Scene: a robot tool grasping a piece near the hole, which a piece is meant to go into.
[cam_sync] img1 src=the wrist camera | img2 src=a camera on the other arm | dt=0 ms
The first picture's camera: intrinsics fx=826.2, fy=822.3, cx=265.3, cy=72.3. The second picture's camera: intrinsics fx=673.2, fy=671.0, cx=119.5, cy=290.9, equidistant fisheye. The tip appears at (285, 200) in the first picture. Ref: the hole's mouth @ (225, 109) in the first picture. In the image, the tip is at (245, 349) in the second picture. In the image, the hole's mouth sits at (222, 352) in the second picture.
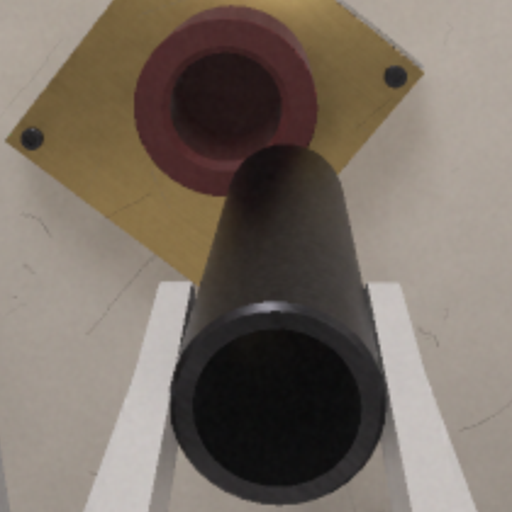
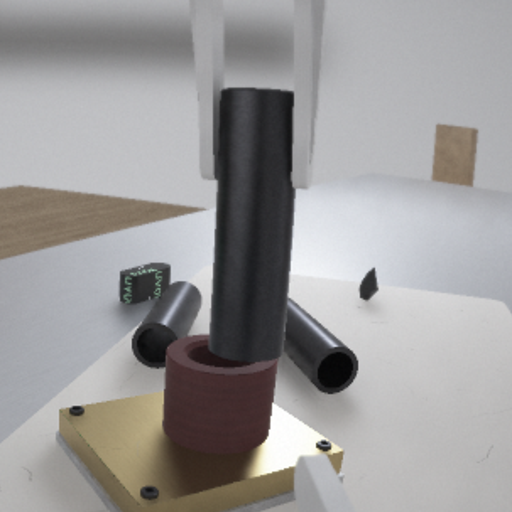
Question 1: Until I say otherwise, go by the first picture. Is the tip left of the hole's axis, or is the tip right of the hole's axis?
right
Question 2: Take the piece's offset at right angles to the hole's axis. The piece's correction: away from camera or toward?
Toward the camera.
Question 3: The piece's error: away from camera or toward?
Away from the camera.
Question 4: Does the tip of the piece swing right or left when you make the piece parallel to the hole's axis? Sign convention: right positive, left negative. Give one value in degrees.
-1.4
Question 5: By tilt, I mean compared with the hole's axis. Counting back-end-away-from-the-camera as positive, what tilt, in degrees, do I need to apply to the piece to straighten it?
2.2 degrees
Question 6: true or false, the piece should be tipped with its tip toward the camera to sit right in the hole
true
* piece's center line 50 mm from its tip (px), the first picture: (281, 291)
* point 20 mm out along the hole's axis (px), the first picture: (219, 130)
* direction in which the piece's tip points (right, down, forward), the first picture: [0.04, -0.13, 0.99]
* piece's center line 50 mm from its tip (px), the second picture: (255, 198)
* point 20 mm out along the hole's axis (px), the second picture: (226, 300)
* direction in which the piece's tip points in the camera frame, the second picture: [-0.02, 0.97, 0.24]
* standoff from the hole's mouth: 9.9 mm
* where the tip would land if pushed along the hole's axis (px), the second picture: (243, 376)
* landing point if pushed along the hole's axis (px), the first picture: (285, 186)
